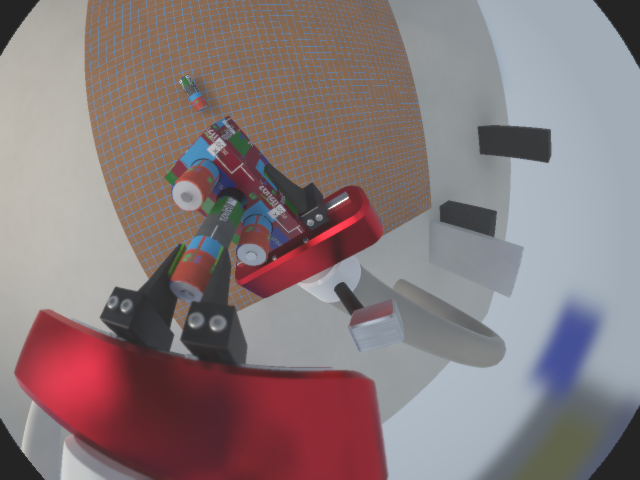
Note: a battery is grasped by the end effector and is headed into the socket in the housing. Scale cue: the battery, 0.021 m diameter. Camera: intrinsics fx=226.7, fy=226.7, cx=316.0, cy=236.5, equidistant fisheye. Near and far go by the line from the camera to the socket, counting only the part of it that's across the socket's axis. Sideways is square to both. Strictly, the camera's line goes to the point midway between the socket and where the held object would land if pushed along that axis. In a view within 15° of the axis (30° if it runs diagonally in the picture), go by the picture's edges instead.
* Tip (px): (229, 209)
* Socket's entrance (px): (231, 202)
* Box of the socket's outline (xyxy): [217, 187, 247, 215]
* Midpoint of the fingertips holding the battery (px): (205, 254)
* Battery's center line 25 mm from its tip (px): (216, 232)
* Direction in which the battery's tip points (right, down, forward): [0.02, -0.65, 0.76]
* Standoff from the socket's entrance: 5.1 mm
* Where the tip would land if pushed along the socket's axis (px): (231, 205)
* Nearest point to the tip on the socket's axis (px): (230, 205)
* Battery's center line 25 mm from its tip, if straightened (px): (219, 231)
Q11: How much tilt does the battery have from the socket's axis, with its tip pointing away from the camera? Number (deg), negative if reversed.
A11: -4
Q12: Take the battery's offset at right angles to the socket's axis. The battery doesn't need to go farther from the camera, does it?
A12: No, it doesn't.
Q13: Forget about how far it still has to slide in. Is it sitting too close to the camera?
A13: No
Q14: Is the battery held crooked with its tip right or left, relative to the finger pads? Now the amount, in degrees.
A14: 4° right
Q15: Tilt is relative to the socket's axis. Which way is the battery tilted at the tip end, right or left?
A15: Right
